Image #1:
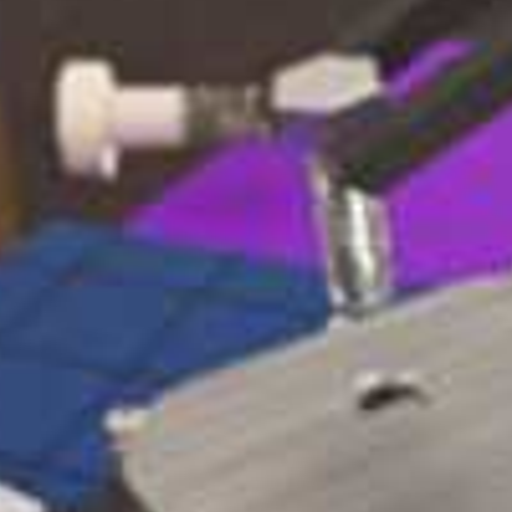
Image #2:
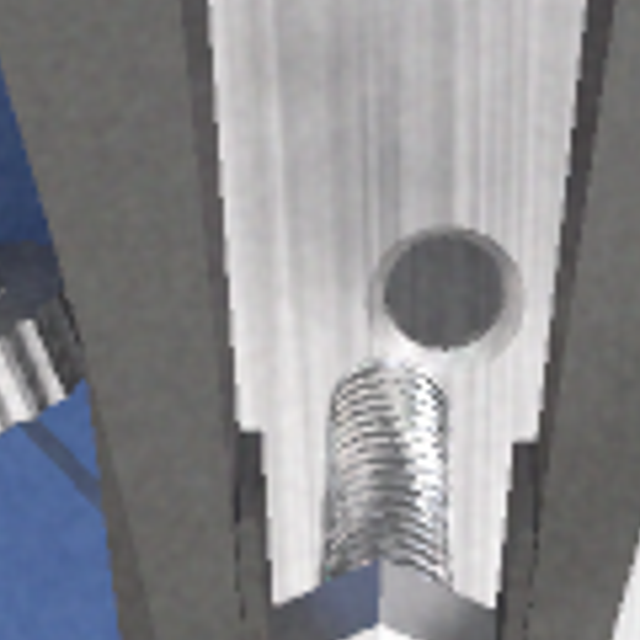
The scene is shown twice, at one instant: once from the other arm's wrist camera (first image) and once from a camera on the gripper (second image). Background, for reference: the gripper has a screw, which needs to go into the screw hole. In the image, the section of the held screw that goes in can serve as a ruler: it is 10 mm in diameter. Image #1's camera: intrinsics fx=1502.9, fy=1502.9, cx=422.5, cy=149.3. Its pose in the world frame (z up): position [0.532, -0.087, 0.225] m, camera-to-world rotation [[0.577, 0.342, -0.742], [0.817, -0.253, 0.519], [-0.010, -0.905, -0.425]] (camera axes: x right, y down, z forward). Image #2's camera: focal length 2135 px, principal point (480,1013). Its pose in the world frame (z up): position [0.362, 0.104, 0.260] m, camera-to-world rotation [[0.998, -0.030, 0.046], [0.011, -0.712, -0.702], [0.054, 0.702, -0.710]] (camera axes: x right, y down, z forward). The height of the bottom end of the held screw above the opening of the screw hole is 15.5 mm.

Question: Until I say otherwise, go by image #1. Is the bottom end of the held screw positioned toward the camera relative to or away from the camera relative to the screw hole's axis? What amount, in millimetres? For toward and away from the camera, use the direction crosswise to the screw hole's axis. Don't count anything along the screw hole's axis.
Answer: away, 3.8 mm
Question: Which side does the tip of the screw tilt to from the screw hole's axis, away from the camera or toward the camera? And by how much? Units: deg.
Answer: away, 2°
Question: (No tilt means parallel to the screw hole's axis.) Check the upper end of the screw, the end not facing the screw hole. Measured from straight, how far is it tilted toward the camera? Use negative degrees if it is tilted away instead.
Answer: 2°
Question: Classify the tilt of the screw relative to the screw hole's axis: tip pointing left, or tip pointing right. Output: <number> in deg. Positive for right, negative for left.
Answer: 7
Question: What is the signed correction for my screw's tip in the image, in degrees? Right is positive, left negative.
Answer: -7°
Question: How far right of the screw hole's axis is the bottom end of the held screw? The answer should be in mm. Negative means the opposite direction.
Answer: -3.6
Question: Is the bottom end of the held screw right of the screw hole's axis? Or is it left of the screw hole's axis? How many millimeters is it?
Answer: left, 3.6 mm
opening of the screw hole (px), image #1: (390,392)
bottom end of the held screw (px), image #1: (364,295)
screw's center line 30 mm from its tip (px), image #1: (333,120)
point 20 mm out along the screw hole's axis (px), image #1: (388,280)
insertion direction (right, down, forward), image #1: [0.01, 0.91, 0.42]
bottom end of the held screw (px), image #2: (389,407)
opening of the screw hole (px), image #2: (445,303)
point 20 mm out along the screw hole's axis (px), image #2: (457,424)
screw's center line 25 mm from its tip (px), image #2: (384,620)
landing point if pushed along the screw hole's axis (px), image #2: (384,315)
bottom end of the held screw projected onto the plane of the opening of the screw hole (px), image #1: (367,379)
